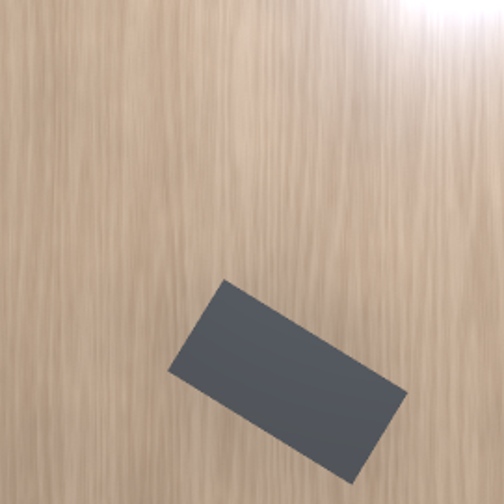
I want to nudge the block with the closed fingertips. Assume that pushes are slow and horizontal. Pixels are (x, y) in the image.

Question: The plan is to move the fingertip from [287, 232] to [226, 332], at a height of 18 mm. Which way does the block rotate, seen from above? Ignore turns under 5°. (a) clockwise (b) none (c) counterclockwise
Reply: c
